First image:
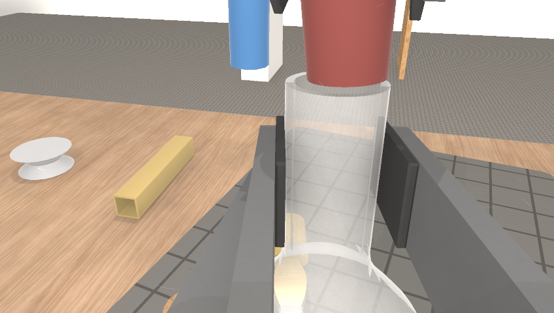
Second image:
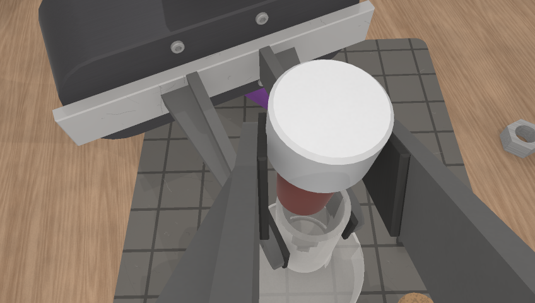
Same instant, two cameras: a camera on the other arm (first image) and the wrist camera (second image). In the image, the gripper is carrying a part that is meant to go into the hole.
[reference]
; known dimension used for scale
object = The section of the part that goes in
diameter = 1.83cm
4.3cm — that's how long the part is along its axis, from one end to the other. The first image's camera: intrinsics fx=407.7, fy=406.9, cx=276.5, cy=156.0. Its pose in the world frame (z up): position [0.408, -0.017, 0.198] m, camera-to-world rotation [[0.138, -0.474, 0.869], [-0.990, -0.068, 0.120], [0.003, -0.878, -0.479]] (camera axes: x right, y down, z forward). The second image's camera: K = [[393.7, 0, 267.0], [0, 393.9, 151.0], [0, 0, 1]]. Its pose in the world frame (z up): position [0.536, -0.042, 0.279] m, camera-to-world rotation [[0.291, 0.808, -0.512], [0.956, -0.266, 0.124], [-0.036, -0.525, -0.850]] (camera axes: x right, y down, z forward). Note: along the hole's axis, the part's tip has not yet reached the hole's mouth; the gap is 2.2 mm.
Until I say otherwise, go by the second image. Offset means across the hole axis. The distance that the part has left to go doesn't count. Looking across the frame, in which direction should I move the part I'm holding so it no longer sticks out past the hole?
To the right.
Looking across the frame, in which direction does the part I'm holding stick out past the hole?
To the left.
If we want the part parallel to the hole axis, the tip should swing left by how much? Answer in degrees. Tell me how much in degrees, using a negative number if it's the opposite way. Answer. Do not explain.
-4
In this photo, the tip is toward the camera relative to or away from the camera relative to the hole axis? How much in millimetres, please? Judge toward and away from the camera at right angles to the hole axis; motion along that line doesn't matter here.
away, 3.1 mm
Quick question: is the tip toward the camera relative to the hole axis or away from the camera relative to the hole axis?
away
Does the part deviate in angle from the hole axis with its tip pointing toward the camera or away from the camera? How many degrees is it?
toward, 1 degree
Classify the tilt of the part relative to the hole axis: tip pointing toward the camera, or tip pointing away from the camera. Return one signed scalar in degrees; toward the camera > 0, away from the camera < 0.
1
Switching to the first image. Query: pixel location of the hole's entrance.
(337, 82)
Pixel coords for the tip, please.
(346, 77)
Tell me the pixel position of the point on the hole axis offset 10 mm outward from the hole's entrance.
(340, 33)
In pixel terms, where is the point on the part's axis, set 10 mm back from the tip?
(347, 25)
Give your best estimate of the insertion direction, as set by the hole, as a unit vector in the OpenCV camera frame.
[-0.01, 0.91, 0.42]
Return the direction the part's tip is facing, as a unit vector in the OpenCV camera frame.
[0.05, 0.92, 0.40]
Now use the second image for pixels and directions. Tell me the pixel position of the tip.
(303, 189)
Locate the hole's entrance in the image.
(313, 204)
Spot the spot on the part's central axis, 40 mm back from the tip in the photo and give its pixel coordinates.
(328, 114)
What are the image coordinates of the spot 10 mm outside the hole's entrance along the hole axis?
(316, 192)
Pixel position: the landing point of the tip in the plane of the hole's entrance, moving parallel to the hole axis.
(302, 192)
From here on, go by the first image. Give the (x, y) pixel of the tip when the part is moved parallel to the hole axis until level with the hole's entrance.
(345, 88)
